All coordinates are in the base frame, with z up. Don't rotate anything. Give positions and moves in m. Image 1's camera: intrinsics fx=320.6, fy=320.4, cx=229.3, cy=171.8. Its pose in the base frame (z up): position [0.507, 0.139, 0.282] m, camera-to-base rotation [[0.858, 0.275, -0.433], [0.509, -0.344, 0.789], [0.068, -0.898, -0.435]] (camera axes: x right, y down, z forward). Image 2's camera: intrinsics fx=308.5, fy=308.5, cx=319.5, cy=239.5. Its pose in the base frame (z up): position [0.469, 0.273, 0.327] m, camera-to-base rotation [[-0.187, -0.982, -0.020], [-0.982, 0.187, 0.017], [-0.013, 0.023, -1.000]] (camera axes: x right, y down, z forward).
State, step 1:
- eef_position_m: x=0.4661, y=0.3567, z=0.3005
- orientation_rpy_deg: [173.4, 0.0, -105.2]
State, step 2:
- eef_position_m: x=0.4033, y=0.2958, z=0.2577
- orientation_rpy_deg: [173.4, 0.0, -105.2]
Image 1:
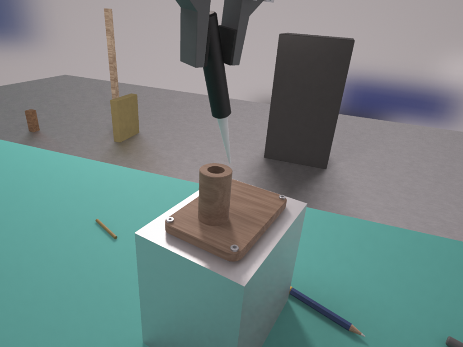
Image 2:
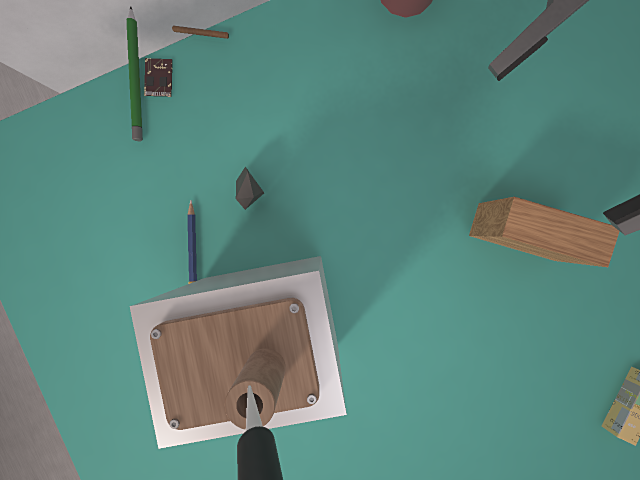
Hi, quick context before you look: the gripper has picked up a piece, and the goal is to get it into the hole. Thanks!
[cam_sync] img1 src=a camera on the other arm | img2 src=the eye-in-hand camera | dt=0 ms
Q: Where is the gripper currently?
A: x=0.4033, y=0.2958, z=0.2577
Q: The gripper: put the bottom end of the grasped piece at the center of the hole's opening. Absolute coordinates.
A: x=0.3887, y=0.3015, z=0.2458
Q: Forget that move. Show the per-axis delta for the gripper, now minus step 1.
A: x=-0.0628, y=-0.0609, z=-0.0428
